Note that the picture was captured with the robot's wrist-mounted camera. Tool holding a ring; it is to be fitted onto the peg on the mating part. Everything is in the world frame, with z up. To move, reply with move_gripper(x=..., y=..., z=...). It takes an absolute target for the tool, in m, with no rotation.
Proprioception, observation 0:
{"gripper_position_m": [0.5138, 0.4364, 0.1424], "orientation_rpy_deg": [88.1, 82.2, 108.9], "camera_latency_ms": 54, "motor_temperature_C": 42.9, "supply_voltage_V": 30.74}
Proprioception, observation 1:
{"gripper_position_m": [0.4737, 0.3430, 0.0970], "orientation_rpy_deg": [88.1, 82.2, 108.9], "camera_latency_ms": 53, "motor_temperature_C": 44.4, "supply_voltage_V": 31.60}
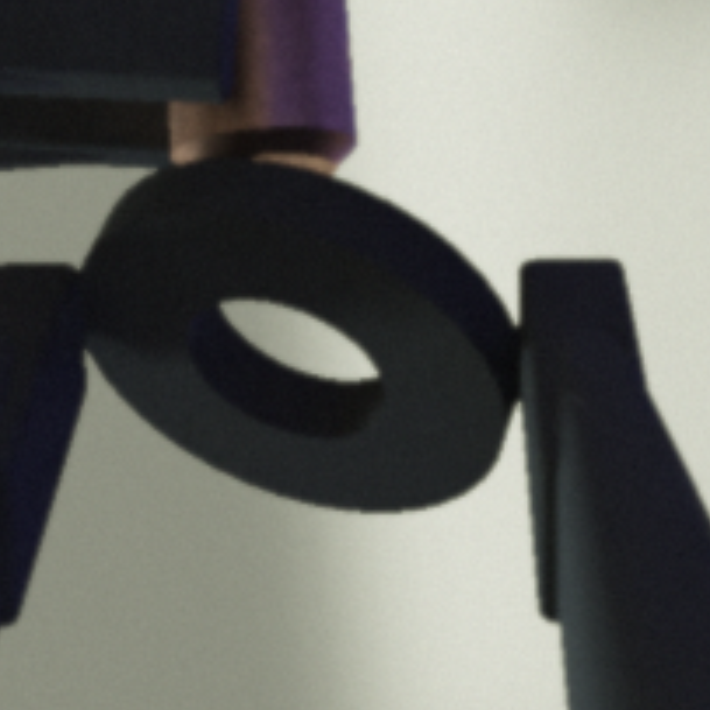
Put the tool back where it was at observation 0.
move_gripper(x=0.5138, y=0.4364, z=0.1424)
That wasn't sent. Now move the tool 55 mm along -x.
move_gripper(x=0.4187, y=0.3430, z=0.0970)
